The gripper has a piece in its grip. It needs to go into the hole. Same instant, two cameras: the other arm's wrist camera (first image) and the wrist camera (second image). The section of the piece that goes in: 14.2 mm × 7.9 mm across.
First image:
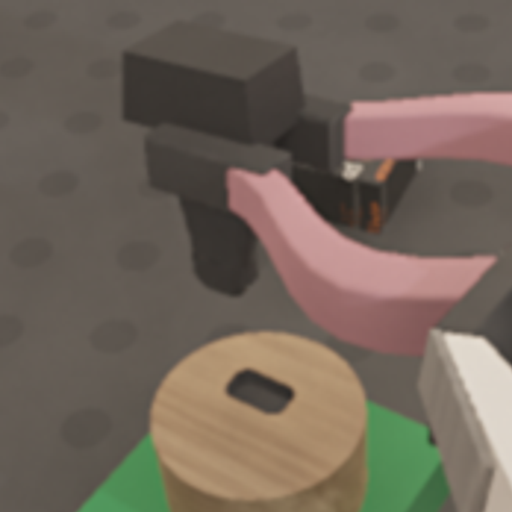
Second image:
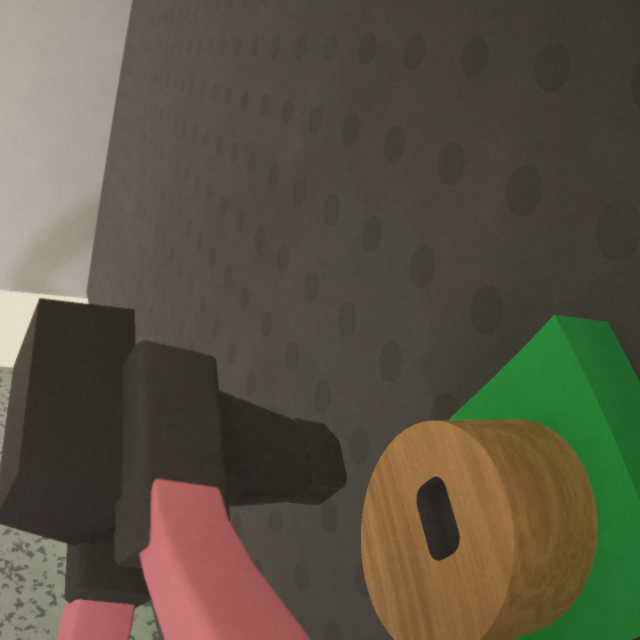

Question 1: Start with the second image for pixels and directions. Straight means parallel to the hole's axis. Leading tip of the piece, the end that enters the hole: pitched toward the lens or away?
Away
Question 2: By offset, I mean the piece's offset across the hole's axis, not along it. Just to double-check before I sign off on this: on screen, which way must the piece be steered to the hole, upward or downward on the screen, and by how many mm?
Downward, 11.2 mm
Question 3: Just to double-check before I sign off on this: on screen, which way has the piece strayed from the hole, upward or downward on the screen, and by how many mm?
Upward, 11.2 mm
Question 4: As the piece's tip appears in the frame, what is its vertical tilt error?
Tip tilted down
